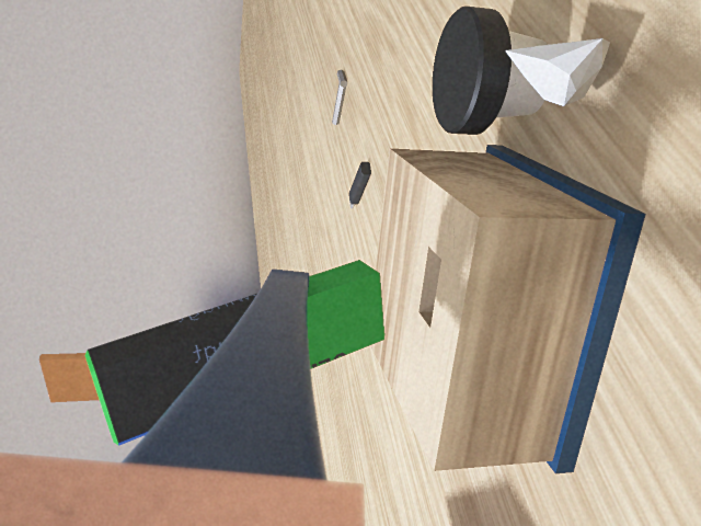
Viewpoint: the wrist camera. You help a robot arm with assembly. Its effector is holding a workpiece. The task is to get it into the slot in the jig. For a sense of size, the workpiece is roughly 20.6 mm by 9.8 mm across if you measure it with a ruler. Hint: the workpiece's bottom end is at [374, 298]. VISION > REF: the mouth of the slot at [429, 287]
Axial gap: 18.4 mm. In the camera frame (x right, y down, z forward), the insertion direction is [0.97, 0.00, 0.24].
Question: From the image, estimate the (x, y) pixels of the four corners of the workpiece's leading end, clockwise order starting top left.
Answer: [364, 262], [380, 273], [384, 335], [369, 322]
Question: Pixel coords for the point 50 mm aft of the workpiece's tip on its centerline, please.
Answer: [195, 364]
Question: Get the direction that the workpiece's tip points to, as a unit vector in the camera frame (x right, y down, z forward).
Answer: [0.86, -0.29, 0.41]
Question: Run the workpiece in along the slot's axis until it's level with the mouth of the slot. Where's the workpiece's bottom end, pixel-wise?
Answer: [438, 298]
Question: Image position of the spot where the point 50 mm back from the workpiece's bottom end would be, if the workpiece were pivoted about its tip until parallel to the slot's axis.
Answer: [183, 301]
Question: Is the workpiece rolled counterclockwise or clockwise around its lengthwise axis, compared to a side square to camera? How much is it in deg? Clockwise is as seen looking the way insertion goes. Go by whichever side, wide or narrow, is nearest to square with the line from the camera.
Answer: clockwise, 33°
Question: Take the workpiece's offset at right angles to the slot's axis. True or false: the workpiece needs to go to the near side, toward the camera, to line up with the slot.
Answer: False
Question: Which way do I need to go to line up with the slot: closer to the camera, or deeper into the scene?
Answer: Deeper into the scene.
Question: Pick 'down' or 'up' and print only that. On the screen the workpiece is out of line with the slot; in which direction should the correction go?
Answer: up
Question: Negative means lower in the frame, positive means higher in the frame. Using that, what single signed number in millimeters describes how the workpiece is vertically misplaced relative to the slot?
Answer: -3 mm
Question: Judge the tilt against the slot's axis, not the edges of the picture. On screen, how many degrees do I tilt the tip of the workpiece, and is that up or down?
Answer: 17°, down
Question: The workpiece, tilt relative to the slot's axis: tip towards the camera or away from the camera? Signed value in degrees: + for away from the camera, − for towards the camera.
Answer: 11
